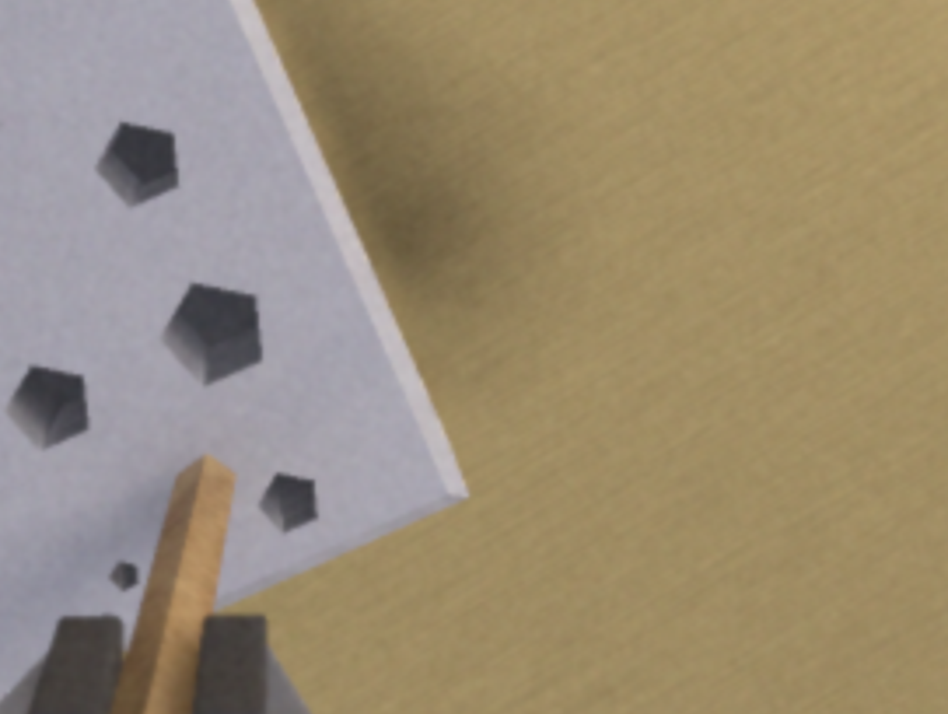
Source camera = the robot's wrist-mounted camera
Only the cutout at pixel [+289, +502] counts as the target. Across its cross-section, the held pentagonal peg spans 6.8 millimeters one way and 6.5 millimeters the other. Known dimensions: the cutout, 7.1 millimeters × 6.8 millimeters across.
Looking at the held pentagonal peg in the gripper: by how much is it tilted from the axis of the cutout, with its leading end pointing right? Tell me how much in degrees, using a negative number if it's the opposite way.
2

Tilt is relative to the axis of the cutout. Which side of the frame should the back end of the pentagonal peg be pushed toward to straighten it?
Right

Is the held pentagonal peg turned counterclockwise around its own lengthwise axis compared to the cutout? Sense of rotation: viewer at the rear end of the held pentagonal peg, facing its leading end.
No

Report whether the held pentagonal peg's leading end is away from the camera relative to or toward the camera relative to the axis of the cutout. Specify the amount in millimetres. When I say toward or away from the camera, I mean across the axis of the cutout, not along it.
1.8 mm toward

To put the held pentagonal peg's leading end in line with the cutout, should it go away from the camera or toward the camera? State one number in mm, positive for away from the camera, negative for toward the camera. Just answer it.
1.8

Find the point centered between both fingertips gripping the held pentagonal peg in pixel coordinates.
[163, 673]

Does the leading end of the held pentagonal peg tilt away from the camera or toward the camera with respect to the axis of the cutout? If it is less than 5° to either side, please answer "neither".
neither

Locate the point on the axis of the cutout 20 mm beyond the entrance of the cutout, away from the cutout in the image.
[291, 563]

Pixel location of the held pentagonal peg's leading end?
[206, 483]

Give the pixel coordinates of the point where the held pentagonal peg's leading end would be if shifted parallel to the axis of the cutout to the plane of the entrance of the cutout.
[206, 483]

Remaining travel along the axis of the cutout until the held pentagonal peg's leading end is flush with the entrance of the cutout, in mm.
0.3 mm

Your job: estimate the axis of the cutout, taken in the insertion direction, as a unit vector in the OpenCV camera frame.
[-0.02, 0.00, 1.00]

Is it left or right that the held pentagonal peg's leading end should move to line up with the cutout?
Right

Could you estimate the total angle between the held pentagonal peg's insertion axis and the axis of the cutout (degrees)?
2
